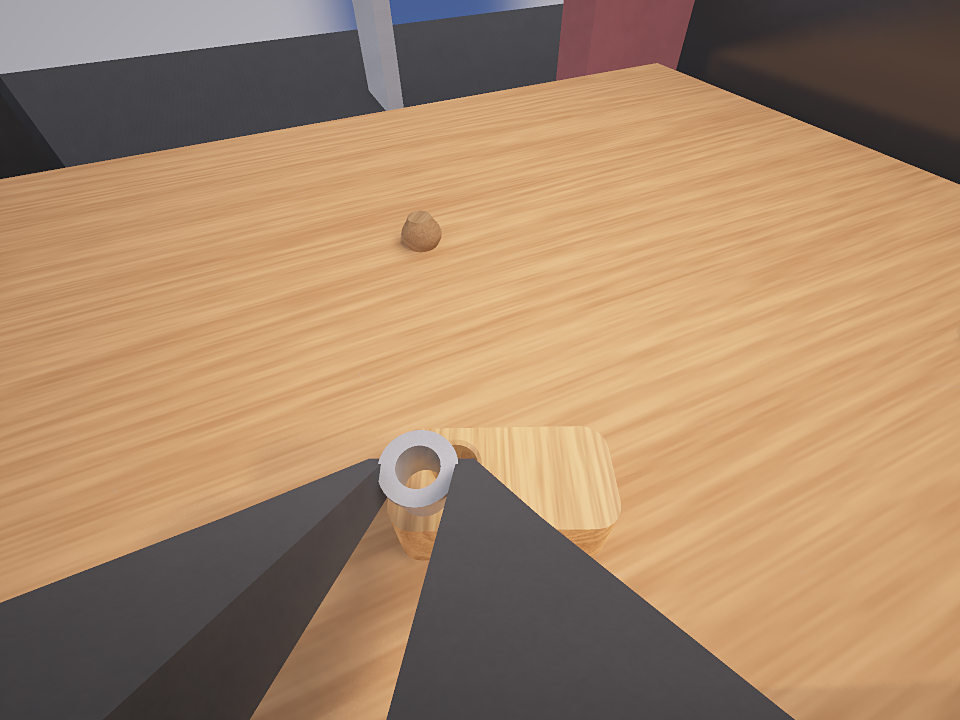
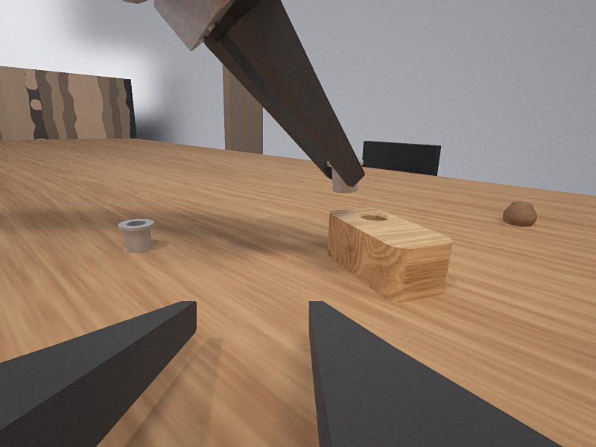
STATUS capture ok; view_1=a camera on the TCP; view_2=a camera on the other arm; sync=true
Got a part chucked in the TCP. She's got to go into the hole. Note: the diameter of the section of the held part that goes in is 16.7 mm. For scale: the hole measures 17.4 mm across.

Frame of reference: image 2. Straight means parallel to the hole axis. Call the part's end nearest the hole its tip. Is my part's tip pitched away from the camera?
Yes.

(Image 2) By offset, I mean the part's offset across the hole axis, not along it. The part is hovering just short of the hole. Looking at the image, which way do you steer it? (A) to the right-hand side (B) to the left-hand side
A

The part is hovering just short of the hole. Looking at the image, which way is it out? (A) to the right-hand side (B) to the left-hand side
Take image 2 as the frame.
B
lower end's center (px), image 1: (424, 489)
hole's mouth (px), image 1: (454, 463)
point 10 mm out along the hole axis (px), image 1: (452, 449)
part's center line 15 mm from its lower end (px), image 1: (419, 471)
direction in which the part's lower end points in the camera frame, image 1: [0.00, 0.58, 0.82]
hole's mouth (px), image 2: (374, 216)
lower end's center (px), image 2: (345, 189)
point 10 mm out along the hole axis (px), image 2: (375, 201)
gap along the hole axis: 0.0174 m
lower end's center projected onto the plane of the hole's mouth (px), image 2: (343, 215)
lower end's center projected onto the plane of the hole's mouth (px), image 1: (430, 512)
